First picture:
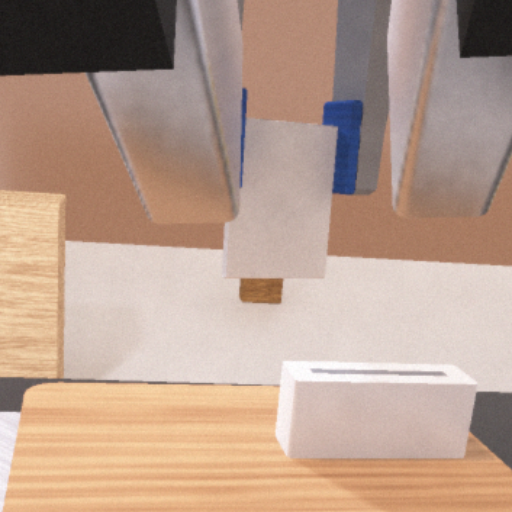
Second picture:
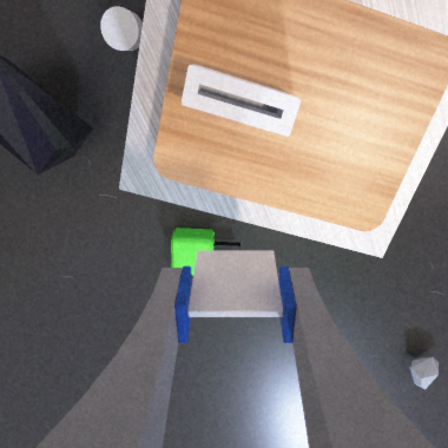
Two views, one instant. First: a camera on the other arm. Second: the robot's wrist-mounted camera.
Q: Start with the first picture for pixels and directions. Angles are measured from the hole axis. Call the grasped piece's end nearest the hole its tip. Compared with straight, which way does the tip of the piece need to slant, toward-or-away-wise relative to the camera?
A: Away from the camera

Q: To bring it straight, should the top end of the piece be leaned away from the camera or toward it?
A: Lean it 4 degrees toward the camera.

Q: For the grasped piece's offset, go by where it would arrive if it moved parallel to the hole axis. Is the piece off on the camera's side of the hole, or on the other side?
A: the other side

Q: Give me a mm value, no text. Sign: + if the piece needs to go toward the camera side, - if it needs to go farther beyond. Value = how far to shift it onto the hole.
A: 37.3

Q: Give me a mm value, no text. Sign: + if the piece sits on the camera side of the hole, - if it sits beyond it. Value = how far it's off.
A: -37.3

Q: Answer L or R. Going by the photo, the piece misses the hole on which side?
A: L

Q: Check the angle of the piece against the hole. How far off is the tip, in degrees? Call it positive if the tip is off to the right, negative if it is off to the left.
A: +2°
